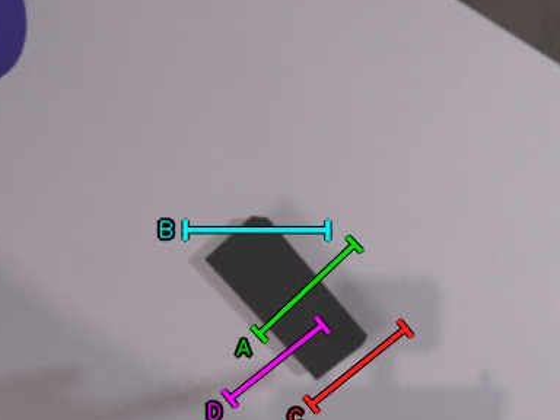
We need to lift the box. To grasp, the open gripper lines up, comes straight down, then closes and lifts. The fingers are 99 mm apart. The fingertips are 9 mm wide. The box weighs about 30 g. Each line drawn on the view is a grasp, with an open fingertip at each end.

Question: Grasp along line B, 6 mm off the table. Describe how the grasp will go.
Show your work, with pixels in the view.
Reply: Open fingertips: [185, 230] and [327, 230]
Way in: clear.
The fingers overlap it by 20 mm from their tips.
They meet a corner or a slope.
That's too steep for friction to hold.
Answer: It slips out as the fingers close.
